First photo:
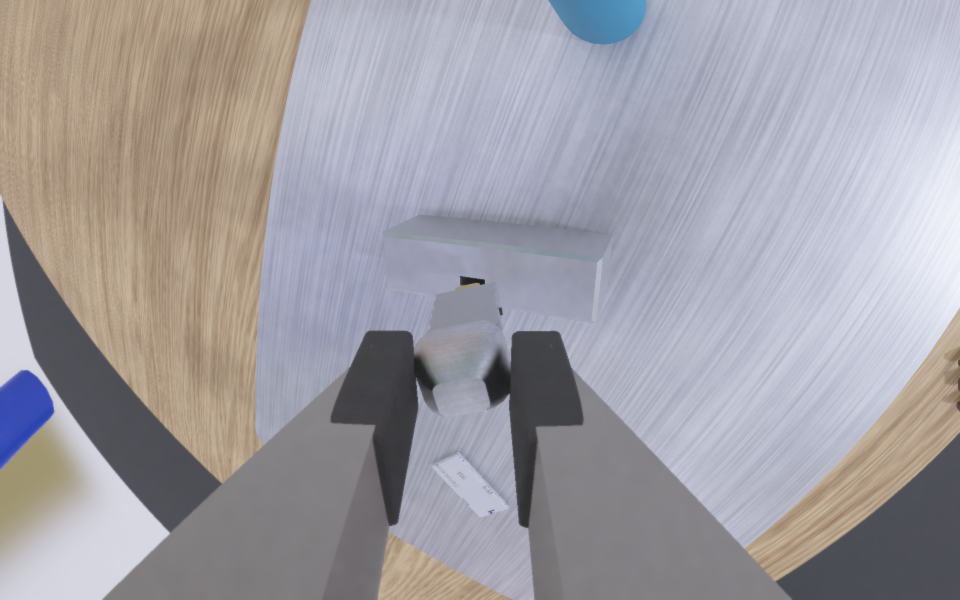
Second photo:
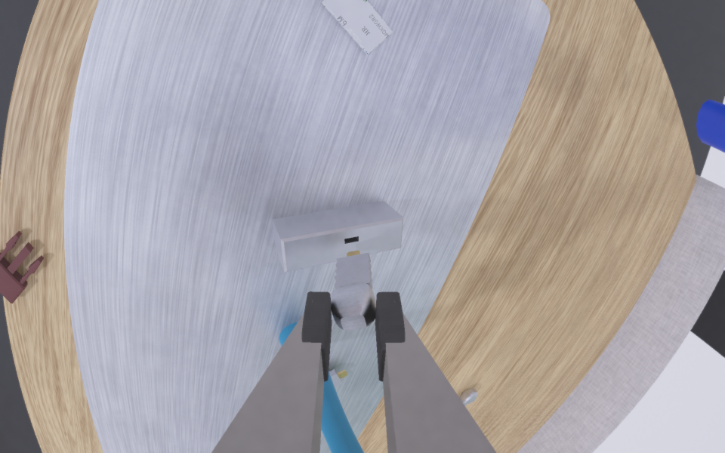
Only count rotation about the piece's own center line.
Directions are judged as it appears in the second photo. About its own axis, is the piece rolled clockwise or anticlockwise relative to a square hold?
Anticlockwise

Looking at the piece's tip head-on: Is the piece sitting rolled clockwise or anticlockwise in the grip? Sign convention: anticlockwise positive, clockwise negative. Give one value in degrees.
-12.8

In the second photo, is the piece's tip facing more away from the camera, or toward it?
Away

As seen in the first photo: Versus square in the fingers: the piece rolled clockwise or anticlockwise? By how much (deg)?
12.8 deg anticlockwise

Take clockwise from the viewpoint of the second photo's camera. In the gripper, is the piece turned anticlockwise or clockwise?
Anticlockwise
